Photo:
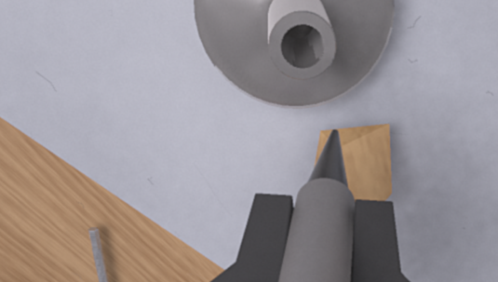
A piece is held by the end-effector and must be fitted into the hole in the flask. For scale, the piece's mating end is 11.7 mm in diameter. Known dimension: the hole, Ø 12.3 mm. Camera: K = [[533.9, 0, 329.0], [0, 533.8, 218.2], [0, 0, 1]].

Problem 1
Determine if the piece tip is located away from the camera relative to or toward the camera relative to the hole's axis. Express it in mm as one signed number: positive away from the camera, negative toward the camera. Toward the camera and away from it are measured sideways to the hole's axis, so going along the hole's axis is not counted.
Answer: 22
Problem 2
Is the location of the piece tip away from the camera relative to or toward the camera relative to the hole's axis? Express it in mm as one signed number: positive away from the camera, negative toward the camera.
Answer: 22
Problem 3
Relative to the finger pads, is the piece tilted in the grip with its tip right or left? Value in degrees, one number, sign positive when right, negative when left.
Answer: 1
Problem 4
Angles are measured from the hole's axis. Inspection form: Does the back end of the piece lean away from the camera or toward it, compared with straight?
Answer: The back end leans 3° away from the camera.
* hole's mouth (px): [302, 46]
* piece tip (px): [334, 133]
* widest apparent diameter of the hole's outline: 44 px
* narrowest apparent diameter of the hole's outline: 43 px
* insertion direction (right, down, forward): [-0.10, -0.55, 0.83]
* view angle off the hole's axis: 16°
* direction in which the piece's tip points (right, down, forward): [0.07, -0.61, 0.79]
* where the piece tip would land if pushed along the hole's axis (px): [330, 116]
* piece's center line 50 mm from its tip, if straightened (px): [360, 232]
